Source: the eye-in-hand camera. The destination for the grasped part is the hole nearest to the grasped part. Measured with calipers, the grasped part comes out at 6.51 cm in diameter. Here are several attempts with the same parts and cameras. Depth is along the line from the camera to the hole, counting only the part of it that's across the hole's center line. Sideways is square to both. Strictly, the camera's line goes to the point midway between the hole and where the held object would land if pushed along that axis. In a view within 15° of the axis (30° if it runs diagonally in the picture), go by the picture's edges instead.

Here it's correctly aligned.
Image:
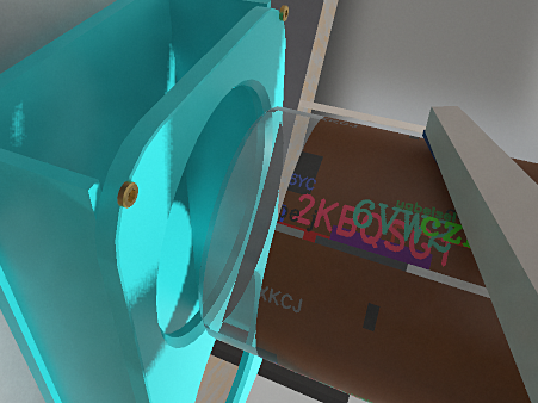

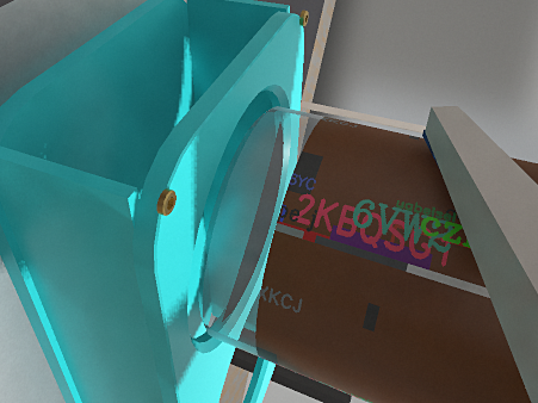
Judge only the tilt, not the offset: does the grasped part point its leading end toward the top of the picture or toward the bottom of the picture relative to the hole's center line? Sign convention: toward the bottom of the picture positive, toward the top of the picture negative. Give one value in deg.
-1

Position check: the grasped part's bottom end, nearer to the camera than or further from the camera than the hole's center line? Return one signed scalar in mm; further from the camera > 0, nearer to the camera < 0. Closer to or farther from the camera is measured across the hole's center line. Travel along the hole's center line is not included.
-3

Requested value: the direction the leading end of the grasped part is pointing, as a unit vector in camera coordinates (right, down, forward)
[-0.91, -0.22, 0.36]

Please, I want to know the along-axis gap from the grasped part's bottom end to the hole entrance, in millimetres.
0 mm

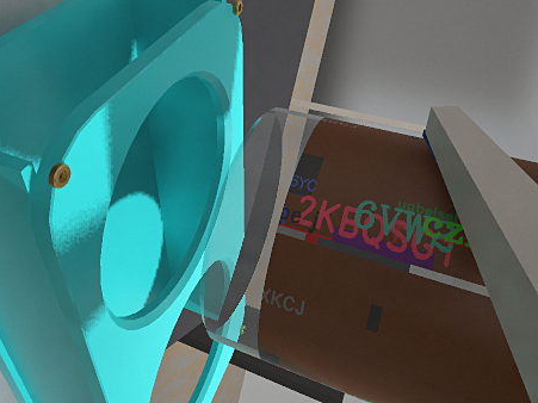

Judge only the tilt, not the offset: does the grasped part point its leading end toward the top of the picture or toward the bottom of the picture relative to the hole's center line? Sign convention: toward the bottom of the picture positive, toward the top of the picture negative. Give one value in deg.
0

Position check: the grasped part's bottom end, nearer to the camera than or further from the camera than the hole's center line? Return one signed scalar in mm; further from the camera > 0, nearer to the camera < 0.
0

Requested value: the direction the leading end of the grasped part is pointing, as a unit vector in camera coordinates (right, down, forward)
[-0.91, -0.21, 0.34]

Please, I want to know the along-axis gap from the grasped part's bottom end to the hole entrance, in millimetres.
21 mm

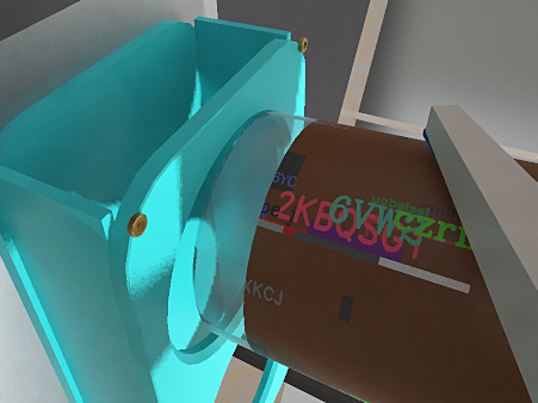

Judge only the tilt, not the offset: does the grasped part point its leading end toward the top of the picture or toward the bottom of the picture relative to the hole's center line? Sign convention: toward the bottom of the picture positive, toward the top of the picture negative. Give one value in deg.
2

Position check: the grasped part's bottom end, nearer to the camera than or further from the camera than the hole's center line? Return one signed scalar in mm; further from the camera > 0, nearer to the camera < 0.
-3

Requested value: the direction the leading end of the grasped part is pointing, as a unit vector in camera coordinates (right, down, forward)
[-0.86, -0.19, 0.47]

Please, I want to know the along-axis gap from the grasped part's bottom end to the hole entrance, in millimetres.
2 mm

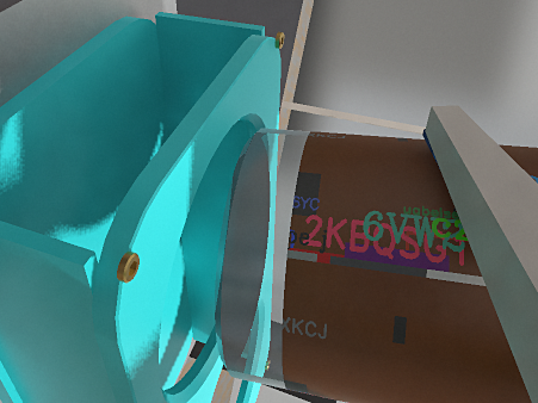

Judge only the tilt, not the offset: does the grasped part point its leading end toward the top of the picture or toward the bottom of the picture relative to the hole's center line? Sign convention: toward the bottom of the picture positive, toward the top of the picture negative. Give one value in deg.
8

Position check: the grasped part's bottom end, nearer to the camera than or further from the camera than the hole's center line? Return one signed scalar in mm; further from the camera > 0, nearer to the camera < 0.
3

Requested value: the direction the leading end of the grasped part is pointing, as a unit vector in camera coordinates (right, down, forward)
[-0.96, -0.06, 0.28]

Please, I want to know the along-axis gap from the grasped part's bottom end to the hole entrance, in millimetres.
5 mm

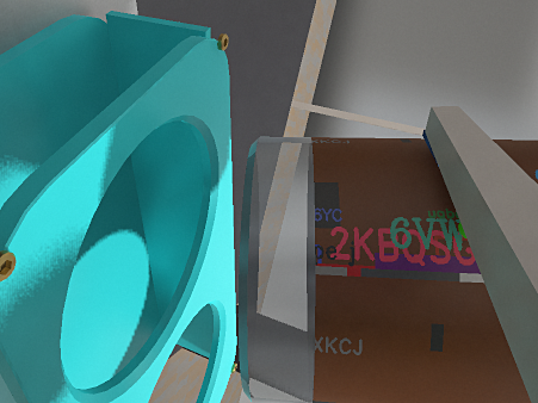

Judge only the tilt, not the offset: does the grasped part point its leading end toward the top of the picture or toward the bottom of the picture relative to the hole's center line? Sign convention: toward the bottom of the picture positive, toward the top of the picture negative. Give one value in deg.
16

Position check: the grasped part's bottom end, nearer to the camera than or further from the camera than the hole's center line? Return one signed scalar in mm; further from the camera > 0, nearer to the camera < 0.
4

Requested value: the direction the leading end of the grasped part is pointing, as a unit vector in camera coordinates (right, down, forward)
[-0.99, -0.01, 0.14]

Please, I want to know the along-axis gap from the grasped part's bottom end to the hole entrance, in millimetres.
24 mm

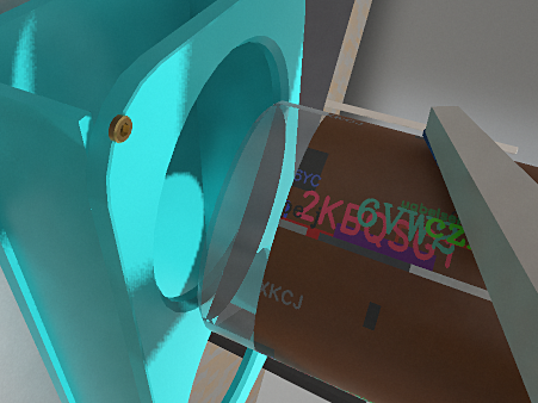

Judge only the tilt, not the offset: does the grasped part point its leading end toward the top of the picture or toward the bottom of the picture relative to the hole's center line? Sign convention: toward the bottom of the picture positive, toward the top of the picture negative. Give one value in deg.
1

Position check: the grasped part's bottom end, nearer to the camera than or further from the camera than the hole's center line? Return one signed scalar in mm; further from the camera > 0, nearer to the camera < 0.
7

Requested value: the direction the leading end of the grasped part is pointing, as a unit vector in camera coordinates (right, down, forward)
[-0.90, -0.26, 0.34]

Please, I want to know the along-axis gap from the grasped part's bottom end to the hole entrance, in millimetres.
5 mm
